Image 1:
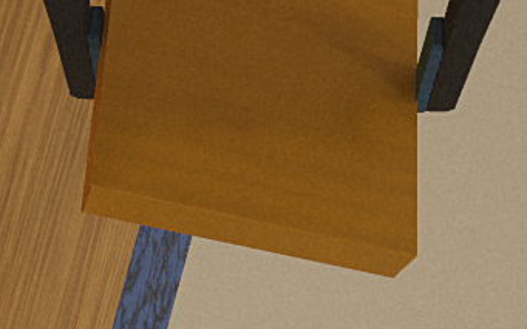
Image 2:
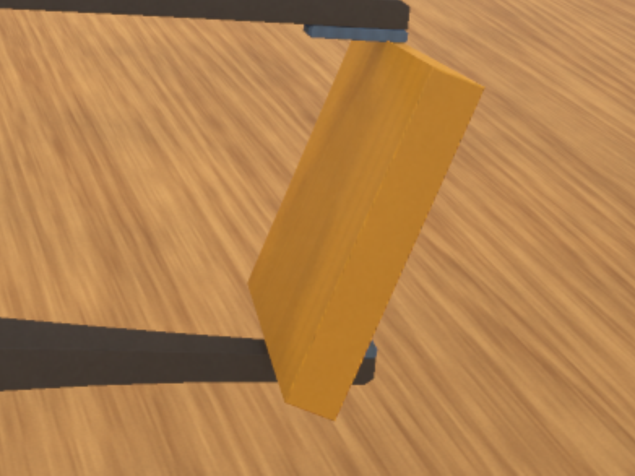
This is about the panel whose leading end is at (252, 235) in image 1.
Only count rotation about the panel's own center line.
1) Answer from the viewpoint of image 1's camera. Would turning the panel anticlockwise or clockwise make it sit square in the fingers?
Anticlockwise
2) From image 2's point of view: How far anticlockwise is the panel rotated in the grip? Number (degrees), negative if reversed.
-18
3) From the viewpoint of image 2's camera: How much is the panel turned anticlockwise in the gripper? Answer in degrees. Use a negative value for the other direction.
-18
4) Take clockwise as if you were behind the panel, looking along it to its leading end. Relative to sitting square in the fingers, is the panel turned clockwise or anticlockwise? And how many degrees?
Anticlockwise, 18 degrees
